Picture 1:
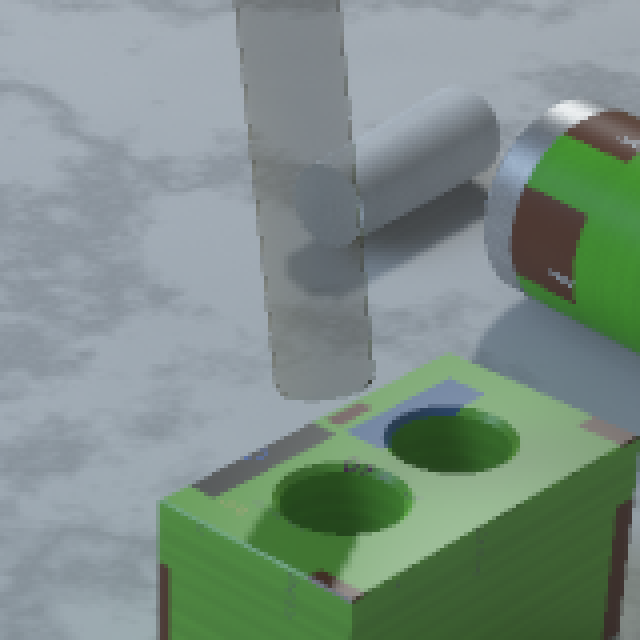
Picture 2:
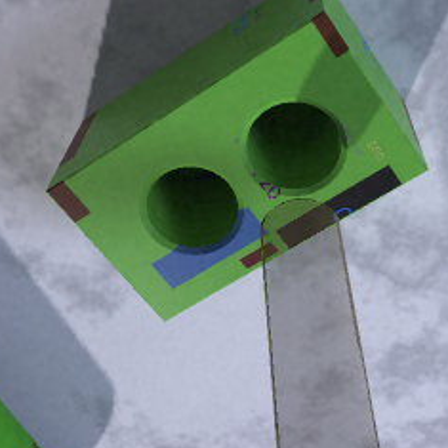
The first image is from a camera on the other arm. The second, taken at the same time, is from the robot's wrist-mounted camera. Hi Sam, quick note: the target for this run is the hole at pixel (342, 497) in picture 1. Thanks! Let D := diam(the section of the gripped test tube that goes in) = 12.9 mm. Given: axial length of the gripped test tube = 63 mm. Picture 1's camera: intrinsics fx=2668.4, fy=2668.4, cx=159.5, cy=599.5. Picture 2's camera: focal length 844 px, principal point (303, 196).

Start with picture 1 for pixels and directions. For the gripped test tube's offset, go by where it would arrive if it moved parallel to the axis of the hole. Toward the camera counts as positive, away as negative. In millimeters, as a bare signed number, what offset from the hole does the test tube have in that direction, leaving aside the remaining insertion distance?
-7.6
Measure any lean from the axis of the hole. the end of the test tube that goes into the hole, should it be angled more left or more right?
left
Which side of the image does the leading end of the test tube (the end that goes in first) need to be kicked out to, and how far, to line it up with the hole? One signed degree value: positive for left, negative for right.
7°
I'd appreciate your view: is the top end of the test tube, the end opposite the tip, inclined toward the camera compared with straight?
No
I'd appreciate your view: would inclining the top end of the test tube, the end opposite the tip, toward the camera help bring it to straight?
Yes
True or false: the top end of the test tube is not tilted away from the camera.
False
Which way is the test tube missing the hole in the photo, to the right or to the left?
It's missing it to the left.
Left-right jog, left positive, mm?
-2.8 mm
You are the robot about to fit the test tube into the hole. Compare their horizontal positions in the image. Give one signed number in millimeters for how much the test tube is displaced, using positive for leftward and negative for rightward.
+2.8 mm
